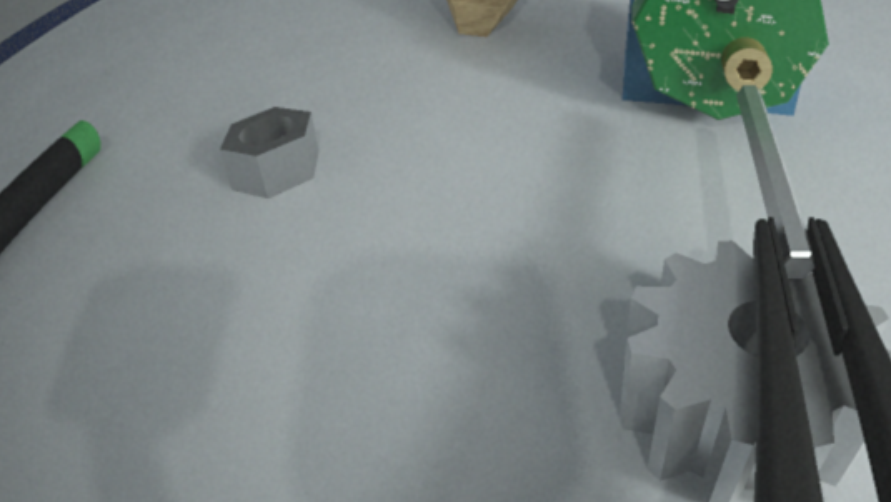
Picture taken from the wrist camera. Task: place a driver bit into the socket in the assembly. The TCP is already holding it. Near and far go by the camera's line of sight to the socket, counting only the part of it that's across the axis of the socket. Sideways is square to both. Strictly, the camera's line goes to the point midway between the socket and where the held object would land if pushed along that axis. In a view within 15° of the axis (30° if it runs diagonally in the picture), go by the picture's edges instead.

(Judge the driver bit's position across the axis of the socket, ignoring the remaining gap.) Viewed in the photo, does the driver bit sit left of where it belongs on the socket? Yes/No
Yes
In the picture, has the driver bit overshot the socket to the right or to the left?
It has overshot to the left.
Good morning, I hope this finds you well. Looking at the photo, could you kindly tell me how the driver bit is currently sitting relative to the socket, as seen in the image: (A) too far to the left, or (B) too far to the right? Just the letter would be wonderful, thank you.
A
